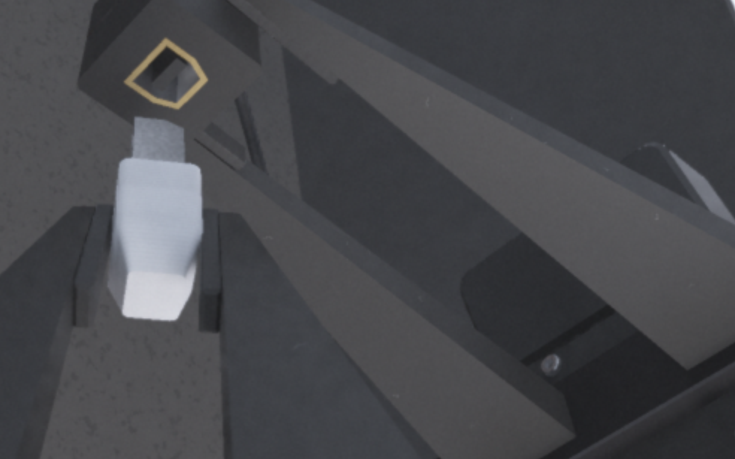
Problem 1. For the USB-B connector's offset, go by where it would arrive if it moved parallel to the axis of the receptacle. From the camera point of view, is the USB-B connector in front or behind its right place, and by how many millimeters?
Behind, 1.4 mm
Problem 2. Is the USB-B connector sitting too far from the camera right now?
Yes
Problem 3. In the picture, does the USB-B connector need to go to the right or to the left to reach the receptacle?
It needs to go to the right.
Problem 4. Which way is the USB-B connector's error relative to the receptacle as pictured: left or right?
Left
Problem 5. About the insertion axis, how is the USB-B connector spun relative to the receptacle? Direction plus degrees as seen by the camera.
CCW 32°
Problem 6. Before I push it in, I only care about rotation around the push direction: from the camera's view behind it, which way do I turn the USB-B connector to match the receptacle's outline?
Clockwise
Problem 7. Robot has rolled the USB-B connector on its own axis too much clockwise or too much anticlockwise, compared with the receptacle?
anticlockwise
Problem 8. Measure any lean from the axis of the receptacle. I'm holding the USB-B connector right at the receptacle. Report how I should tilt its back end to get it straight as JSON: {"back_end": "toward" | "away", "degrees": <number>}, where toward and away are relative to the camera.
{"back_end": "toward", "degrees": 2}
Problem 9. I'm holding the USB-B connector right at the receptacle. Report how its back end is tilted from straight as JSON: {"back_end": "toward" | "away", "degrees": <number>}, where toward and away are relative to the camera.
{"back_end": "away", "degrees": 2}
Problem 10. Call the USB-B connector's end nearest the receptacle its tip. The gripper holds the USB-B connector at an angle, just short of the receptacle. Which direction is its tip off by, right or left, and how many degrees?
Left, 2 degrees
